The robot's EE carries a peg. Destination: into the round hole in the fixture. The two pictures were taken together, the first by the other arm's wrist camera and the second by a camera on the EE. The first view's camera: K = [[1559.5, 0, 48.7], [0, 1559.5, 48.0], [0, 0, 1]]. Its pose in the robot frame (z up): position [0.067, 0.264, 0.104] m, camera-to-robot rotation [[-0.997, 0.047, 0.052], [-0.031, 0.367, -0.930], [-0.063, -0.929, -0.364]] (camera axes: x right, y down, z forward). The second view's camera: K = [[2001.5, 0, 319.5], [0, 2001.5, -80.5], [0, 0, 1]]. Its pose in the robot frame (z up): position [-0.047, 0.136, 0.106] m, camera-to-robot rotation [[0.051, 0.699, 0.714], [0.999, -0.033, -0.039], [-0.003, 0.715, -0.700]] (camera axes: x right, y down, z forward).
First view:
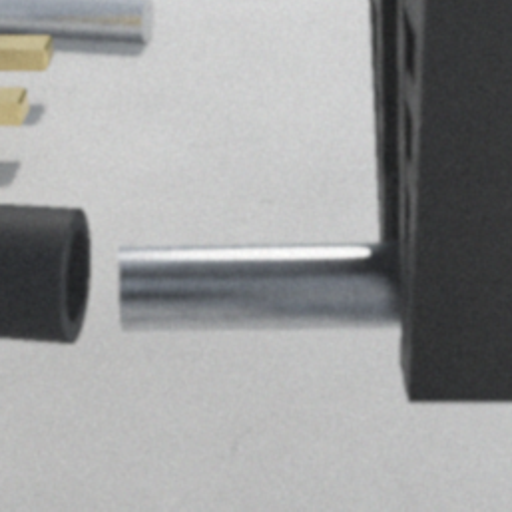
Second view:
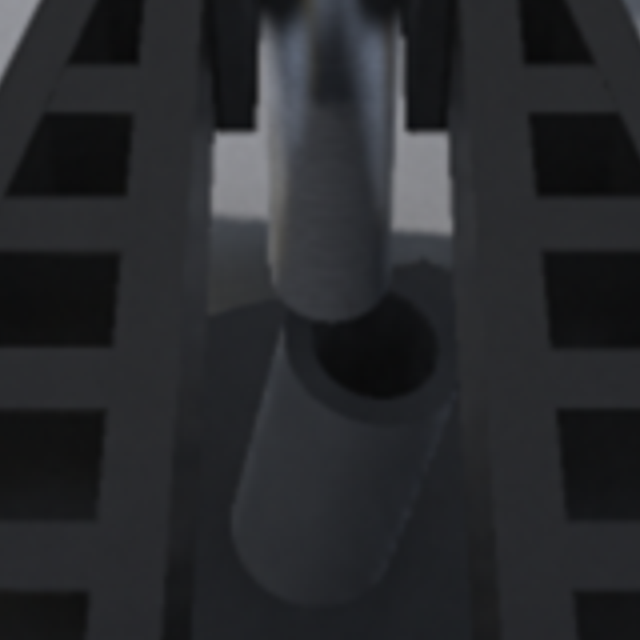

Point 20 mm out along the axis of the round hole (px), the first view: (287, 290)
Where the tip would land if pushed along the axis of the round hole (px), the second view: (323, 297)
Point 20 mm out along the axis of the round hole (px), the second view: (433, 169)
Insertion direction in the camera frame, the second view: [-0.16, 0.69, 0.71]
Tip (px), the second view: (331, 269)
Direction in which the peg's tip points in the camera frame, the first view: [-1.00, 0.03, 0.09]
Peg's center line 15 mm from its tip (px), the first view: (275, 286)
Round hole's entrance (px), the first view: (76, 275)
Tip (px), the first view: (120, 289)
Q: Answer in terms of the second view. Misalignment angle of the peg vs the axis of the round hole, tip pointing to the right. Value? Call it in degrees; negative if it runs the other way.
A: 9
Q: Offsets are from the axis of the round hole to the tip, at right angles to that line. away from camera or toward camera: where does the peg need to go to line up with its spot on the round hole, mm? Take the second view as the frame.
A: toward camera, 2 mm
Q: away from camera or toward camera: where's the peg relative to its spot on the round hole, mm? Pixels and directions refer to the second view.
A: away from camera, 2 mm
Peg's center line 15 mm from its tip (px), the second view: (331, 135)
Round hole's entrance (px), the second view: (375, 342)
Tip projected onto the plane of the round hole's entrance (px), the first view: (87, 286)
